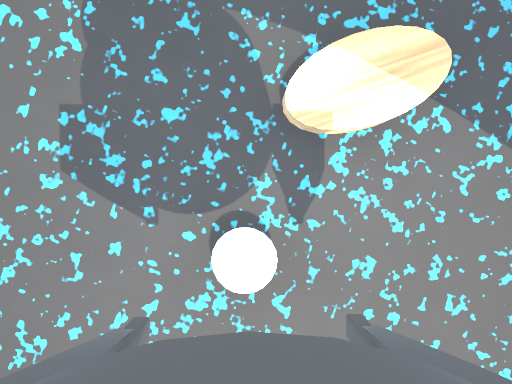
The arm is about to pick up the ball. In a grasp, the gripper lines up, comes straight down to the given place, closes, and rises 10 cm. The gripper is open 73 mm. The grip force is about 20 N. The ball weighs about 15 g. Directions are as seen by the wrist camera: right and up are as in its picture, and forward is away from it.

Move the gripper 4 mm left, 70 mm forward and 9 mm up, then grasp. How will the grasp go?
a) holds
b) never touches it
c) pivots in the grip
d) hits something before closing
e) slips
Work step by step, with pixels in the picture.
Open fingertips: (178, 267) and (309, 266)
Their height above the table: 18 mm
Way in: clear.
The fingers overlap it by 18 mm from their tips.
Width at the pads: 36 mm
Once gripped, the pads press on it about 10° from head-on.
Weight: about 15 g
Center of mass: (244, 259), 4 mm horizontally from the middle of where it's gripped
The pads can hold that.
Answer: a
